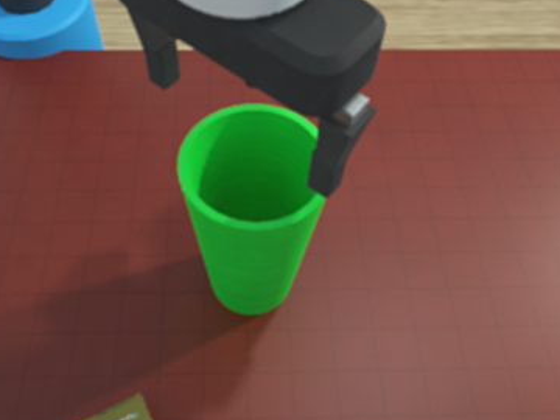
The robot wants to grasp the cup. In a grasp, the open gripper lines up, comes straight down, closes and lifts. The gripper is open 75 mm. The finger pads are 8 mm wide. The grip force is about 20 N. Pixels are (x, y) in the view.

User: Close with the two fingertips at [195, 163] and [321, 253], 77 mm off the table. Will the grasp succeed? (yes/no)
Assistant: yes
